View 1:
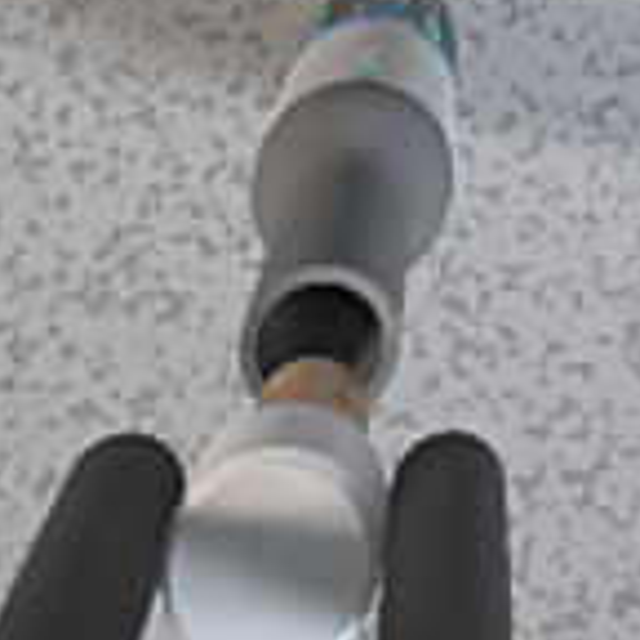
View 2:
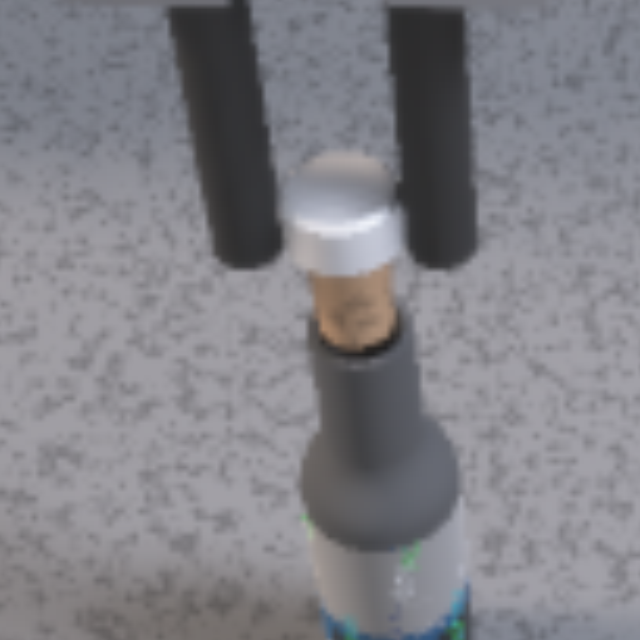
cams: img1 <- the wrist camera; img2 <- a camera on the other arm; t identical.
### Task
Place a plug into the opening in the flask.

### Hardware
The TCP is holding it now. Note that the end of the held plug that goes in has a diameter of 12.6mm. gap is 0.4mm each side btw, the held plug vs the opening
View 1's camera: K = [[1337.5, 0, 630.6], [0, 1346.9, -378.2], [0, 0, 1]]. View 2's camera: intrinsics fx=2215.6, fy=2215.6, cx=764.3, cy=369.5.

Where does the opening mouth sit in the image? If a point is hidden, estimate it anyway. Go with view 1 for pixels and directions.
[319, 345]
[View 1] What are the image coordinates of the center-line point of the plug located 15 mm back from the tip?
[290, 494]
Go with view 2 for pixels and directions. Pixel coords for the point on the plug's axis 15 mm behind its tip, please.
[347, 248]
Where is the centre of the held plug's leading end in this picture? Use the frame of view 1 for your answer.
[312, 416]
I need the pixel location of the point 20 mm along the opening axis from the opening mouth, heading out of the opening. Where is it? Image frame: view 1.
[295, 464]
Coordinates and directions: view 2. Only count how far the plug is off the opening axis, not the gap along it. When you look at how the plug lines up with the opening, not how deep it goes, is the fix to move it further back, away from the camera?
Yes
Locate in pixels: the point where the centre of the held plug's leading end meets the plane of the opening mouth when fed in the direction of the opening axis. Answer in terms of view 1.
[318, 383]
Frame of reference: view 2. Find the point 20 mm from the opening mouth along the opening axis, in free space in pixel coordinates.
[349, 241]
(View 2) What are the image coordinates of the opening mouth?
[360, 326]
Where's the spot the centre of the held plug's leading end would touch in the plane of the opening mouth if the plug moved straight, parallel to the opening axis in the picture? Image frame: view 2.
[360, 346]
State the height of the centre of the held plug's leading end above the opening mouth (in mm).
6
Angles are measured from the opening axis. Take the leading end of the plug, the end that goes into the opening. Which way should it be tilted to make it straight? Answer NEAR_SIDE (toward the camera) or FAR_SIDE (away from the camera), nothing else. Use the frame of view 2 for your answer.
FAR_SIDE
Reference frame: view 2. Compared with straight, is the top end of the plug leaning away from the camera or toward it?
Away
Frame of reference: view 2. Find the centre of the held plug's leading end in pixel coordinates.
[357, 321]
